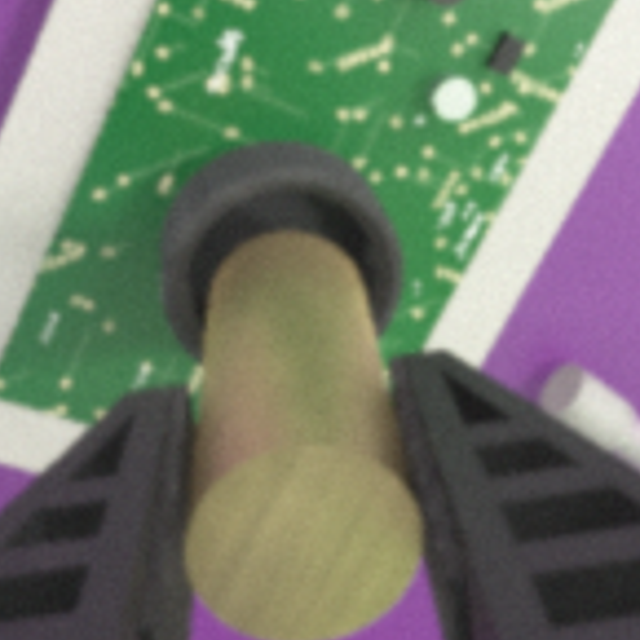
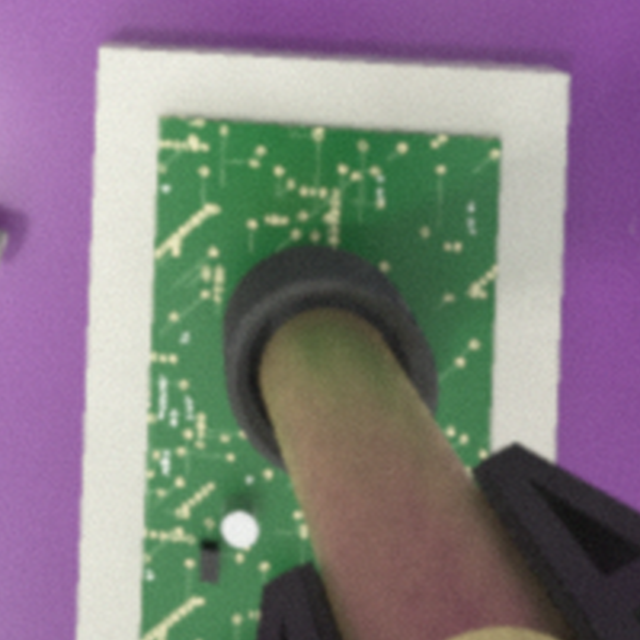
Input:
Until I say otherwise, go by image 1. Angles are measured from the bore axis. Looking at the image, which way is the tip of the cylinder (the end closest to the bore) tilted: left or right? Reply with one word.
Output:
right
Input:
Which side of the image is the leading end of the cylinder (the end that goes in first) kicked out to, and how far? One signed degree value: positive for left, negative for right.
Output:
-5°
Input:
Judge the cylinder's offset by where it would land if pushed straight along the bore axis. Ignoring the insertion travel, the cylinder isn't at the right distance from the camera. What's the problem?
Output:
It's too far from the camera.
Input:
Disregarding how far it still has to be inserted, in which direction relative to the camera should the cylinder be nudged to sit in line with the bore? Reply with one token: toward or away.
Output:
toward
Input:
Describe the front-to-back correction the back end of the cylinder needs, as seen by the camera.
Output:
Leaning away from the camera
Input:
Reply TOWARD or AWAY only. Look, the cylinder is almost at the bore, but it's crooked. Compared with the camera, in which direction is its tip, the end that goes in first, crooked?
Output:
AWAY
